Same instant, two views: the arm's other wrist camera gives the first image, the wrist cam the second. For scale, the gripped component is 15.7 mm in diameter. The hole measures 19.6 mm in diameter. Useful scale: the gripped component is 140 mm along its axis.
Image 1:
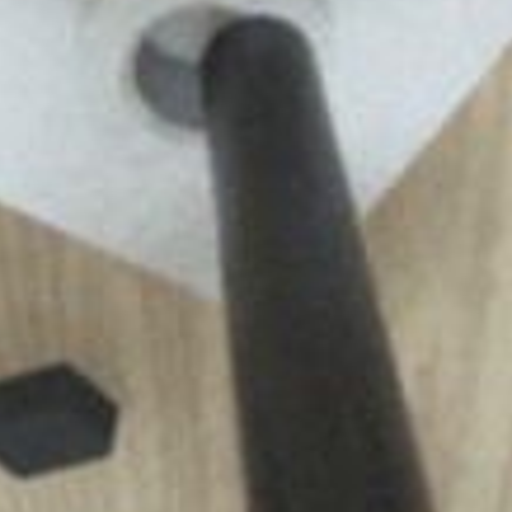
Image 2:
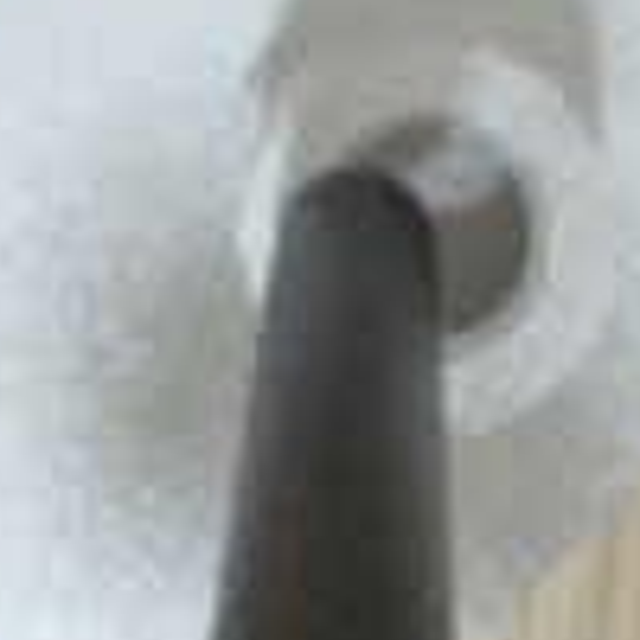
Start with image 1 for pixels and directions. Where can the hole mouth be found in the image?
(206, 78)
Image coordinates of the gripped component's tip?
(258, 69)
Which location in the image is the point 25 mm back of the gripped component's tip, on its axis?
(274, 155)
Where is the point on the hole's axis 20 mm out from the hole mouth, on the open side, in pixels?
(211, 163)
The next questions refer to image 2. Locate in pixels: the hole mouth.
(431, 235)
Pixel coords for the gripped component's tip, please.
(355, 251)
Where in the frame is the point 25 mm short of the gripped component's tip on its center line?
(349, 361)
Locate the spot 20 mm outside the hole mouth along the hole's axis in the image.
(446, 288)
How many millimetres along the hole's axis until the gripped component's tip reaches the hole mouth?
2.5 mm
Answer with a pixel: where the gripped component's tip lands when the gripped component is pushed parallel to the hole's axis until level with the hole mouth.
(355, 245)
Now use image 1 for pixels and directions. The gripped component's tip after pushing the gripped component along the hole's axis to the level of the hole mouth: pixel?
(257, 59)
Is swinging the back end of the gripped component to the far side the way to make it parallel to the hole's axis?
Yes
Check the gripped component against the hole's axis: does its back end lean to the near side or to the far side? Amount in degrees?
8° to the near side
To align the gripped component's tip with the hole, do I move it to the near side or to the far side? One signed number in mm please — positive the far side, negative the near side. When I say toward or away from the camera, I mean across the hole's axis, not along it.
2.3
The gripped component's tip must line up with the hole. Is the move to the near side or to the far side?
Far side
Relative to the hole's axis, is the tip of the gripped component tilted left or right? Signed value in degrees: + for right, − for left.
-2
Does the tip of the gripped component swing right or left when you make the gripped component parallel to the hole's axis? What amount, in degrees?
2° right
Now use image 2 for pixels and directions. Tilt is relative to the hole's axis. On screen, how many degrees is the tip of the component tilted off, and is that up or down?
7°, up
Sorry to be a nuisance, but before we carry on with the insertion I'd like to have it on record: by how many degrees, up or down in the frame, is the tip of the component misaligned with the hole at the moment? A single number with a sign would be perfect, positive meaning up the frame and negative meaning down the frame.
+7°
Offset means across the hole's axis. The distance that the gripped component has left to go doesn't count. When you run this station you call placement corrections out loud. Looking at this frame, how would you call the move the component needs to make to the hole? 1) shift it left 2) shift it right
2
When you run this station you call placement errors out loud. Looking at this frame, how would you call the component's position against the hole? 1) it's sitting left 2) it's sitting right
1
